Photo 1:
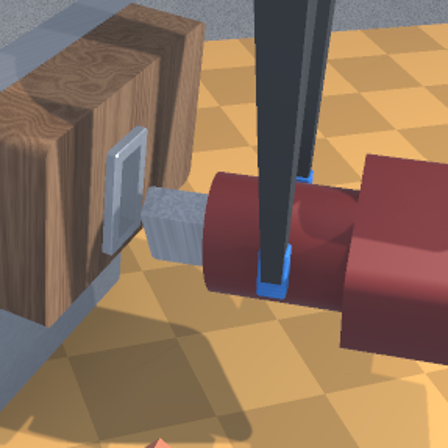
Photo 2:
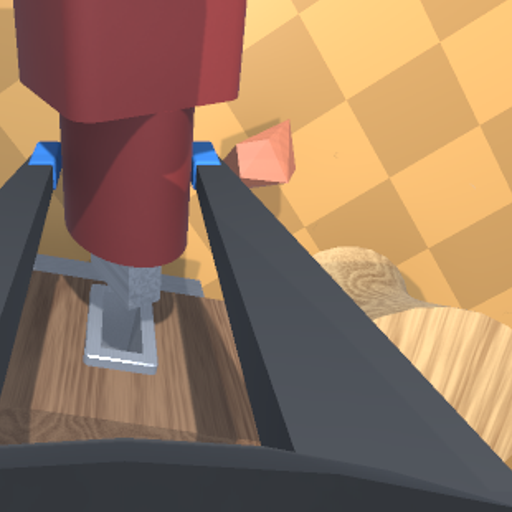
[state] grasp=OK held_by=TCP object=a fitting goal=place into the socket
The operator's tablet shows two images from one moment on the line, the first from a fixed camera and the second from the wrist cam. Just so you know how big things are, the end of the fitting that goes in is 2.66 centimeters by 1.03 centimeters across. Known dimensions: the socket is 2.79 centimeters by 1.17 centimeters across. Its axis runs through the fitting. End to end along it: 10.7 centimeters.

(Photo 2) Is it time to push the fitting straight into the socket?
No. Tilt the fitting's back end 10° right and 6° away from the camera, pivoting on its leading end. Roll it 27° clockwise, as seen from its back end. Move the fitting 2 mm right and 9 mm toward the camera. Then guide it straight in.
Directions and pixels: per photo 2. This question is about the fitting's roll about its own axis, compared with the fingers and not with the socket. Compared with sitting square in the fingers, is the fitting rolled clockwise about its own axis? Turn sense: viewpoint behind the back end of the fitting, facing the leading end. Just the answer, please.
No
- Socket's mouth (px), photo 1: [129, 192]
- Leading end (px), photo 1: [150, 223]
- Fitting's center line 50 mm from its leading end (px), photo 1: [313, 247]
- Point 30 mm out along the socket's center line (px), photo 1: [220, 223]
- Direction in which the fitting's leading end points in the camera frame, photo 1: [-0.97, -0.14, 0.20]
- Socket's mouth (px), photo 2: [121, 320]
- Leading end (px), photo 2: [123, 282]
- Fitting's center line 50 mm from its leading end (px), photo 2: [123, 129]
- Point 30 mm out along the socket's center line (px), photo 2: [141, 229]
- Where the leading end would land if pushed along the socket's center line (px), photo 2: [119, 302]
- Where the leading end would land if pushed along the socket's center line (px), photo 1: [129, 216]
